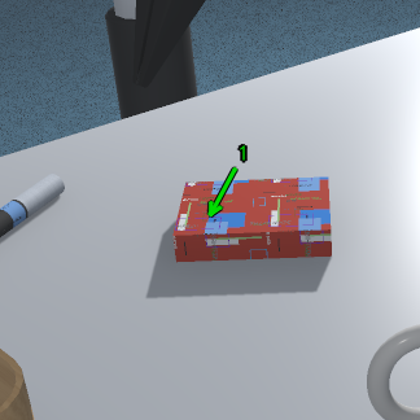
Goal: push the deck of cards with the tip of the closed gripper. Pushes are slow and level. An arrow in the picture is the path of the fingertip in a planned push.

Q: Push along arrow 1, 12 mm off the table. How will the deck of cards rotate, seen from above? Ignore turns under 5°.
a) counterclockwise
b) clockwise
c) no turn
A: a
